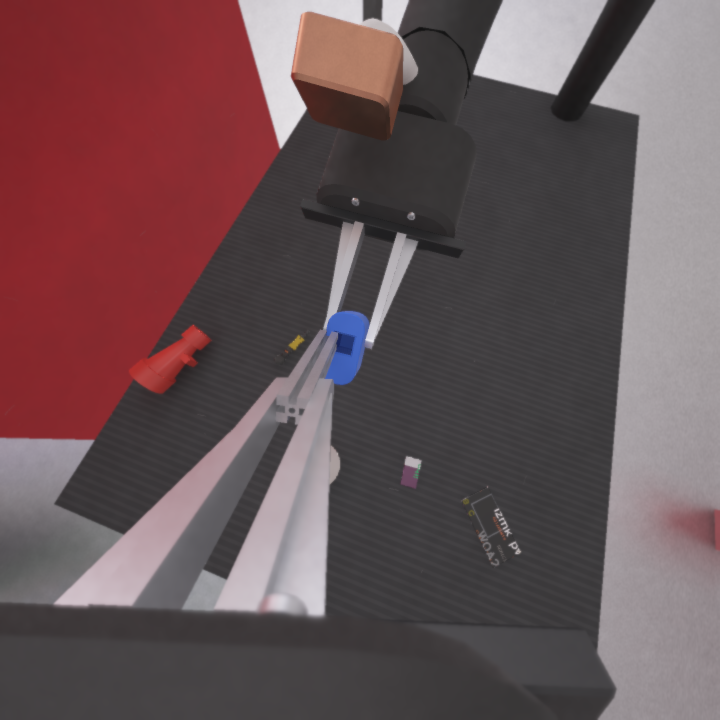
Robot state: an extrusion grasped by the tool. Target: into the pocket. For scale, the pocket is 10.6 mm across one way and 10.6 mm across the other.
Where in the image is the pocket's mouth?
(343, 344)
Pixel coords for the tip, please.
(328, 339)
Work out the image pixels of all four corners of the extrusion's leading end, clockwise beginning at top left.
(320, 329), (338, 332), (336, 349), (318, 346)
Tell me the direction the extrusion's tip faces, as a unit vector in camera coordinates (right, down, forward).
[0.02, -0.37, 0.93]
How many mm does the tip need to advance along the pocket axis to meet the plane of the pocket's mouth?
Hard to tell from nearly end-on: probably 0 to 14 mm. A side view would settle it.
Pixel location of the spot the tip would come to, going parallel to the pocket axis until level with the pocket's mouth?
(329, 339)
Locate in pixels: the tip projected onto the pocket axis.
(342, 344)
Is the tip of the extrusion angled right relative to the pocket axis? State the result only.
no
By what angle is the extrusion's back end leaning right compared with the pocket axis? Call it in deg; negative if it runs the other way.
+4
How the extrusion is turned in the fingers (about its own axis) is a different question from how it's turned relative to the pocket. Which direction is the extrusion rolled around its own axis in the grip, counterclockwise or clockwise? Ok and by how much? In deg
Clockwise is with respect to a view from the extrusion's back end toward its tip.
clockwise, 8 degrees
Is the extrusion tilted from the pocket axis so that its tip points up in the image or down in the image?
up
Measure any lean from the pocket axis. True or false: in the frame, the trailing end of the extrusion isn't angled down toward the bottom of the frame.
False
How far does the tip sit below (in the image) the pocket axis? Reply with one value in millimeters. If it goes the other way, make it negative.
-2.7
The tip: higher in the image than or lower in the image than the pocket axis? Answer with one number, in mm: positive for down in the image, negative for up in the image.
-2.7
